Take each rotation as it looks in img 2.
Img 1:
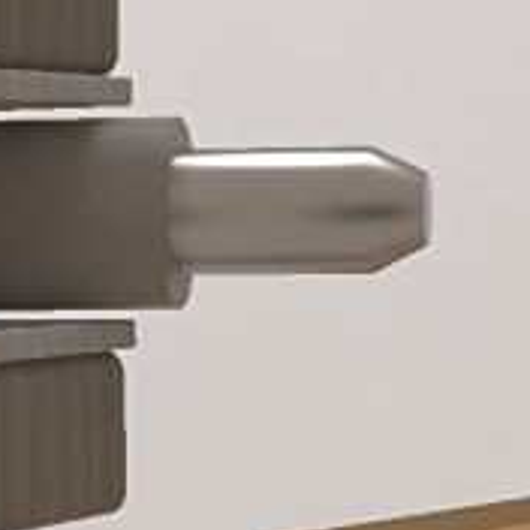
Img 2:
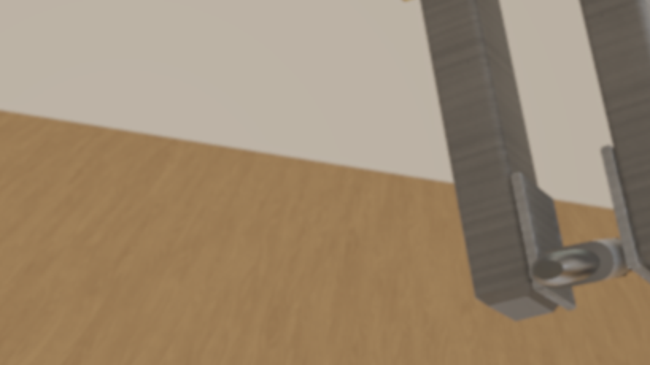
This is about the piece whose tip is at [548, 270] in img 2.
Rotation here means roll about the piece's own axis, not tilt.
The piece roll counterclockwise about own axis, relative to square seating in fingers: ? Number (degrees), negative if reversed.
-3
